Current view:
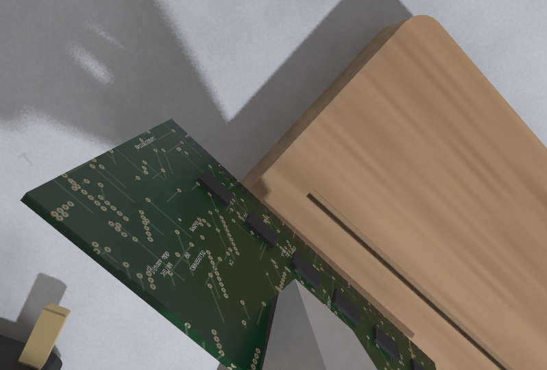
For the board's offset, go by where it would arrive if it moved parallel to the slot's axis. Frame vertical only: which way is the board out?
Toward the top

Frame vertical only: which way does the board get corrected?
Toward the bottom

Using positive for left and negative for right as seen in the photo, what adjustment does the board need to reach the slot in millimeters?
-35.3 mm

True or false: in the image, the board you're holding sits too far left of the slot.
True

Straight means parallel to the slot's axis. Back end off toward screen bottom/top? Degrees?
Toward screen bottom, 7°

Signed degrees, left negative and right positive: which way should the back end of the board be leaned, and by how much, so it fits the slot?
+13°
